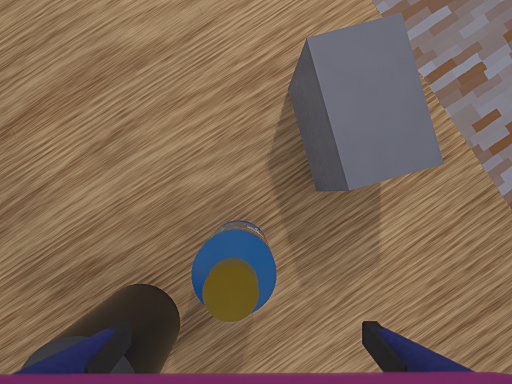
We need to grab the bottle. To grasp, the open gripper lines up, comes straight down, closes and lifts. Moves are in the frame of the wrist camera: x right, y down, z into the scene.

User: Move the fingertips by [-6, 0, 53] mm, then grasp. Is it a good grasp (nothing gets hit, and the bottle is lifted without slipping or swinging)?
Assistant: Yes
